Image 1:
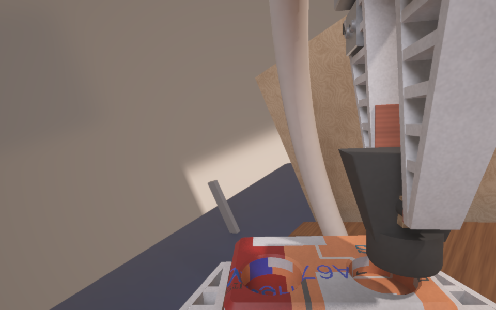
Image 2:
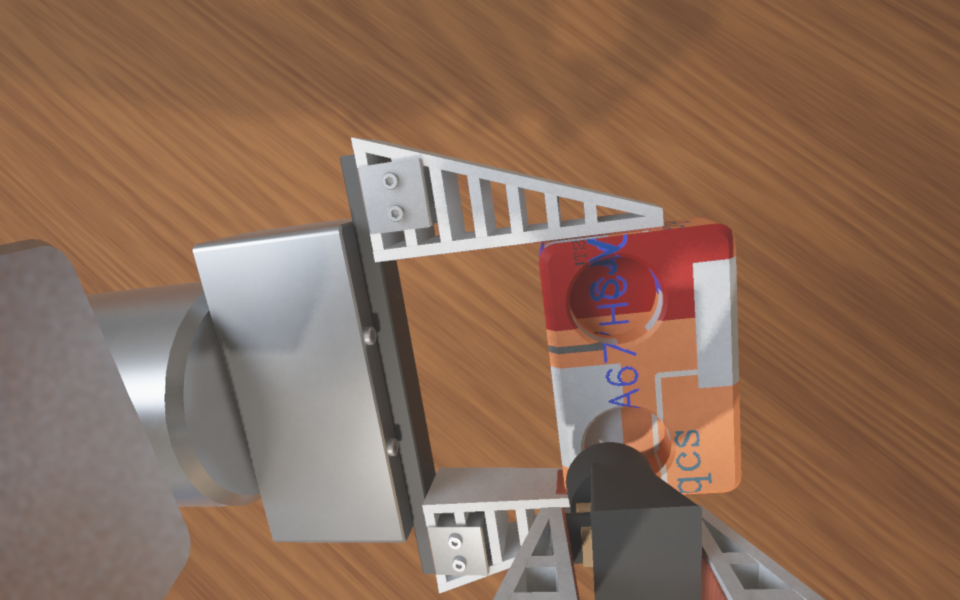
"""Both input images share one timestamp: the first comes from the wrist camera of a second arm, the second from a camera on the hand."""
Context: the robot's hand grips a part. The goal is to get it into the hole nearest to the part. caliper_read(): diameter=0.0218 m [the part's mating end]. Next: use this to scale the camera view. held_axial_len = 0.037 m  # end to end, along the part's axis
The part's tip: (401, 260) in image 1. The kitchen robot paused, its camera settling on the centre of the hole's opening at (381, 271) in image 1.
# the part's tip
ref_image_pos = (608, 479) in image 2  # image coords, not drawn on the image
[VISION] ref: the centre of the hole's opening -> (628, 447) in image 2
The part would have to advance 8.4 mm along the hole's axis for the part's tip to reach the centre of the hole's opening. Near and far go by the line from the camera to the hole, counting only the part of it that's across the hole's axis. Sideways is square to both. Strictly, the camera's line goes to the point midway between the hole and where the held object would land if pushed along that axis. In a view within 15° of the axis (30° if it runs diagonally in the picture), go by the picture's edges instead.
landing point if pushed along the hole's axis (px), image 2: (604, 460)
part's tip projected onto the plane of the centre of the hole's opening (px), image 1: (400, 282)
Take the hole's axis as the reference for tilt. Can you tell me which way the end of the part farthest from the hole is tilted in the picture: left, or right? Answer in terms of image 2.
Right
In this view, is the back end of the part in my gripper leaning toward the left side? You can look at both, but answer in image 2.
No
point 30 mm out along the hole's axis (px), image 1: (386, 192)
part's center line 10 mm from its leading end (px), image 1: (402, 231)
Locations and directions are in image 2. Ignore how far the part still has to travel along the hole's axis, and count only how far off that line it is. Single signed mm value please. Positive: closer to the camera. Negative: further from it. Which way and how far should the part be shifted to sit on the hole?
2.5
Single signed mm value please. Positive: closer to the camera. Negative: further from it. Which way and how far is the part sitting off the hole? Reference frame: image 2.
-2.5
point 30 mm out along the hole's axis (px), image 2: (650, 523)
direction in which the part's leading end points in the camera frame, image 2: [0.05, -0.24, 0.97]
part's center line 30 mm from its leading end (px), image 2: (638, 568)
